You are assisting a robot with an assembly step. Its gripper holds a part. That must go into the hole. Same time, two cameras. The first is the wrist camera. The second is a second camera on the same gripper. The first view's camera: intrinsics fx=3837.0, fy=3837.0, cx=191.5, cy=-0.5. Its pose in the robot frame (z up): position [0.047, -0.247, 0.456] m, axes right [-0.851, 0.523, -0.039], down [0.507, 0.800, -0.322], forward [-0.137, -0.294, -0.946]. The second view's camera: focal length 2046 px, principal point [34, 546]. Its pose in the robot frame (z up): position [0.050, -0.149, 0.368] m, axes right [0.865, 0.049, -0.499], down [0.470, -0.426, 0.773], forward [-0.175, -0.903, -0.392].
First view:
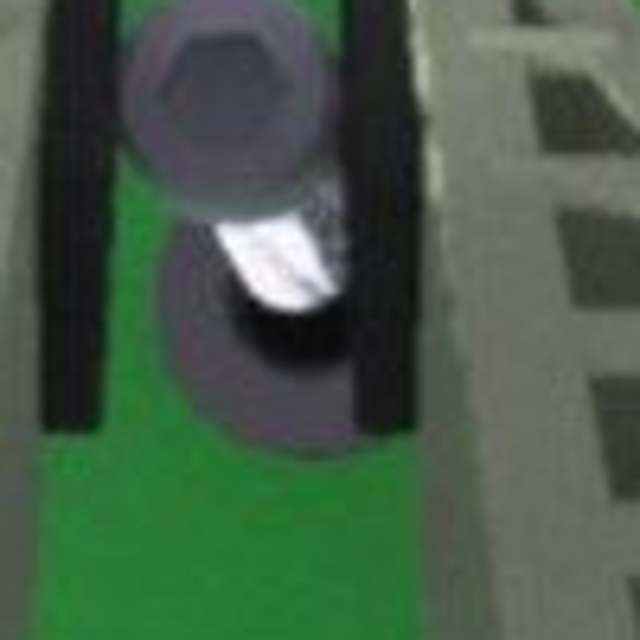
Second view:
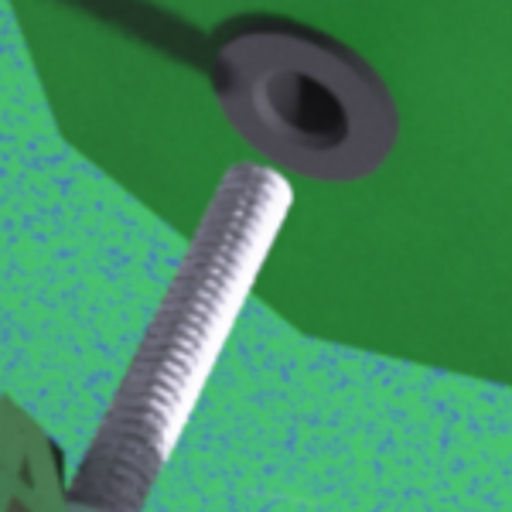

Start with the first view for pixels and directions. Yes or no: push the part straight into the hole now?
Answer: No. Tilt the part's rear end 3° right and 7° up in the image, pivoting on its leading end. Move the part 0.6 mm right. Then slide it straight in.
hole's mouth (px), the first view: [311, 295]
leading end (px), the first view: [297, 250]
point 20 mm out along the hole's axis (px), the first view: [307, 190]
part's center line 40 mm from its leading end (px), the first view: [229, 104]
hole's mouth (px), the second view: [300, 109]
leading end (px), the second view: [258, 186]
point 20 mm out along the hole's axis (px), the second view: [190, 279]
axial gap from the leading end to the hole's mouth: 8.6 mm
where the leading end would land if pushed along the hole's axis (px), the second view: [303, 115]
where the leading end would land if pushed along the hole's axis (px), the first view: [299, 292]
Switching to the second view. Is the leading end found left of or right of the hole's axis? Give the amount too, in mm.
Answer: right, 0.5 mm
